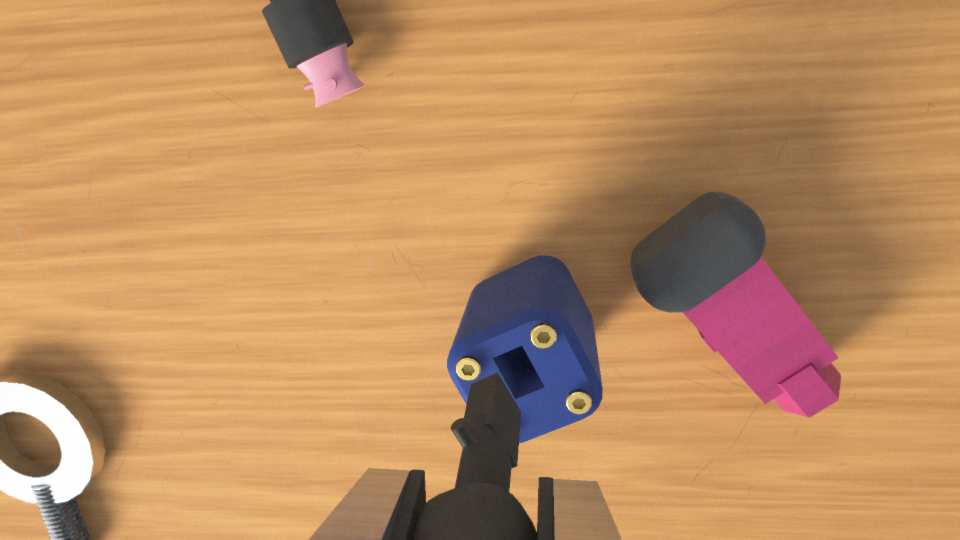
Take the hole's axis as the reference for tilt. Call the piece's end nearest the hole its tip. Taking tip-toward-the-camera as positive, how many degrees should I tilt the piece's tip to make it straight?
-2 degrees
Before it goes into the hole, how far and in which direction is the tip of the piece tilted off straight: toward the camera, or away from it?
2° toward the camera
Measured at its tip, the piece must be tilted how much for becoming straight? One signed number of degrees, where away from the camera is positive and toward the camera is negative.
+2°
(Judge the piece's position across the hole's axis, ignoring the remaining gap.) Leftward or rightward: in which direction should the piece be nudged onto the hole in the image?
Rightward
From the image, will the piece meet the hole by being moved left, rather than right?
No
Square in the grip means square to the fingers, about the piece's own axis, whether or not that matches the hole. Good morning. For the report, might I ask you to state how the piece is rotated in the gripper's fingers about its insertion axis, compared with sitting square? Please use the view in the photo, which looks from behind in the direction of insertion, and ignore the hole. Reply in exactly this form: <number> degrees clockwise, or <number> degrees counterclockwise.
29 degrees counterclockwise
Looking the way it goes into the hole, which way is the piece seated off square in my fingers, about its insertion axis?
Counterclockwise
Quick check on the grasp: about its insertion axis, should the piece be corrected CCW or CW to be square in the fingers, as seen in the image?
CW
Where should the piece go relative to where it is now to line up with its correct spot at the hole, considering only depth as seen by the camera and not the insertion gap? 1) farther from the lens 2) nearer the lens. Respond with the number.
1
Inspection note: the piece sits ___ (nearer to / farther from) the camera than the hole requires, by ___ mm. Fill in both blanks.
Nearer to, 2 mm
